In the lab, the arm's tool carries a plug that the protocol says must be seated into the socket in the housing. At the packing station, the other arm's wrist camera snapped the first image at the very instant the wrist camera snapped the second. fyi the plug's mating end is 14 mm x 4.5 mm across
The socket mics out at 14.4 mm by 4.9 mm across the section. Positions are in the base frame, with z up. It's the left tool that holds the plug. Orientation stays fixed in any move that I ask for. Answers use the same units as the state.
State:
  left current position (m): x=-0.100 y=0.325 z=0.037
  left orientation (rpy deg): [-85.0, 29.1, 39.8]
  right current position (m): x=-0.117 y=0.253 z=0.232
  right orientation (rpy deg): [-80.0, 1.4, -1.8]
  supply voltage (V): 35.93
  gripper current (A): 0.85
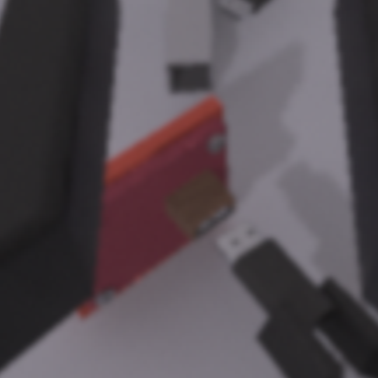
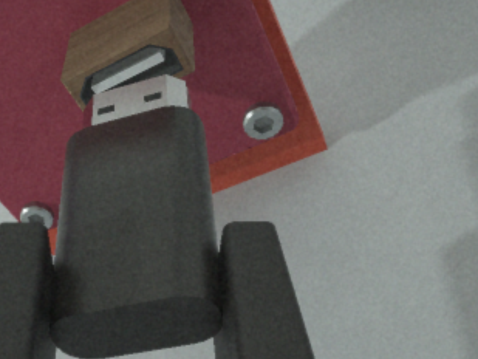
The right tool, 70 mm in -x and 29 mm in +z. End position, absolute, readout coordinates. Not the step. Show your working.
Now at x=-0.117 y=0.253 z=0.232
Move by x=-0.070 y=0.000 z=0.029
x: -0.117 - 0.070 = -0.187
y: 0.253 + 0.000 = 0.253
z: 0.232 + 0.029 = 0.261
Answer: x=-0.187 y=0.253 z=0.261
